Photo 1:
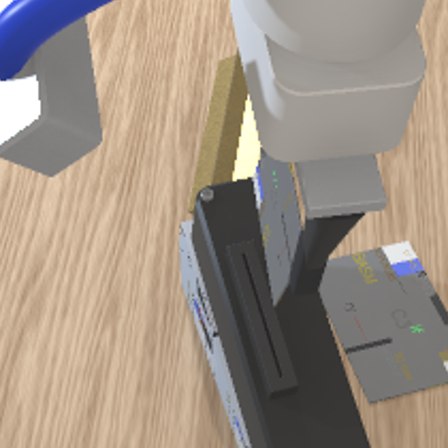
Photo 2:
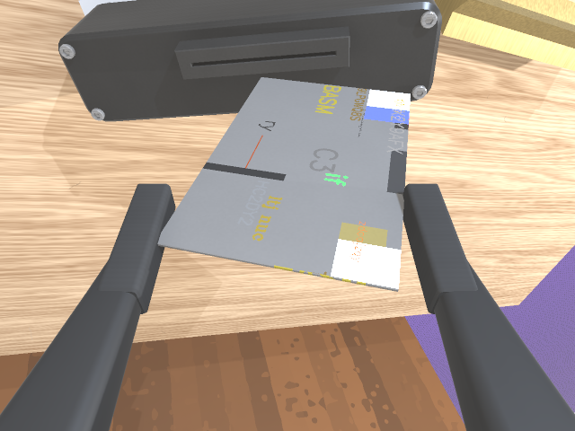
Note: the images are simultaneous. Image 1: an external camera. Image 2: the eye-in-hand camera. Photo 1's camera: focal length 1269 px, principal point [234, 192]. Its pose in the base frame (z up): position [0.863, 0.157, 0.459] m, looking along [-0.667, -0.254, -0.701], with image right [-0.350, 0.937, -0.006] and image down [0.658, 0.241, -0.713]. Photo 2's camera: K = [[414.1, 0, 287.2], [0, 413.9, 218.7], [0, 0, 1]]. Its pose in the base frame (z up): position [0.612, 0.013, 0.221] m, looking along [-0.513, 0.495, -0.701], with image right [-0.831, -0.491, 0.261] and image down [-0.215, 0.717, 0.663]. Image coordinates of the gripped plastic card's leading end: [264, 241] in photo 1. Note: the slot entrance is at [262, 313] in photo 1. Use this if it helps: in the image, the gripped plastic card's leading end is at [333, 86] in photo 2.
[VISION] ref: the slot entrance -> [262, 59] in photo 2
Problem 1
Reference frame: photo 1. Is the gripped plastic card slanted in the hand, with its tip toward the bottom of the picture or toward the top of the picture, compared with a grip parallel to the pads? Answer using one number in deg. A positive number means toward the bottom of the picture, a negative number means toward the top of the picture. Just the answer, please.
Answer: -14

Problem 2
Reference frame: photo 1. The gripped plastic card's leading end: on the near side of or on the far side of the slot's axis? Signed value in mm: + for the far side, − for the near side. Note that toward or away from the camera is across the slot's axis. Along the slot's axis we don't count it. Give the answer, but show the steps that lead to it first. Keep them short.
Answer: Photo 1: tip at [264, 241], slot at [262, 313]
Photo 2: tip at [333, 86], slot at [262, 59]
Let g be the gap along the axis, d the offset away from photo 1's camera, and s the offset to the right in photo 1
s ≈ -6.2 mm
In photo 1 it looks 28.2 mm out along the axis: 0.4 g + 0.92 d + 0.01 s = 28.2
In photo 2 it looks 26.9 mm across the axis (right is positive): 0.99 d - 0.15 s = 26.9
Solving: g = 10.3 mm, d = 26.2 mm
Answer: 26.2

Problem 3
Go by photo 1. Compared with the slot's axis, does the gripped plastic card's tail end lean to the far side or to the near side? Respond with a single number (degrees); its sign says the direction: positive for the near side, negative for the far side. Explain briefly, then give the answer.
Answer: Tip at [264, 241]
50 mm back along its center line: [279, 205]
If it were straight, that would be at [277, 181]
The difference has a component of 21.7 px to the near side
At about 2.4 px/mm, that's 21.7 / 2.4 = 9.0 mm
Its tail end leans asin(9.0 / 50) = 10° that way, so its tip points to the far side
Answer: 10

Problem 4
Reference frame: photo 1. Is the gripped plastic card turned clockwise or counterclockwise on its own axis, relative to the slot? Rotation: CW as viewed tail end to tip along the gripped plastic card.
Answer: clockwise
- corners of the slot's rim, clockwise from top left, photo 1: [243, 256], [245, 255], [282, 373], [279, 374]
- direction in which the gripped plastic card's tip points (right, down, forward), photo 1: [-0.09, 0.29, 0.95]
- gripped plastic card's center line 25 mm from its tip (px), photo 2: [321, 121]
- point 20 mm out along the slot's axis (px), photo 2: [256, 85]
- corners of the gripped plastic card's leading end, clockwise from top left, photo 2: [265, 77], [406, 93], [406, 95], [265, 79]
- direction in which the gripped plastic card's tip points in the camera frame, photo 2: [0.24, -0.67, 0.70]
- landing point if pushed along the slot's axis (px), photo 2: [332, 72]
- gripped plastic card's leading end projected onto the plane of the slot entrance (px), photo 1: [261, 252]

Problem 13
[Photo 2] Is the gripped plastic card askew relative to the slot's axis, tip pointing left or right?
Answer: right
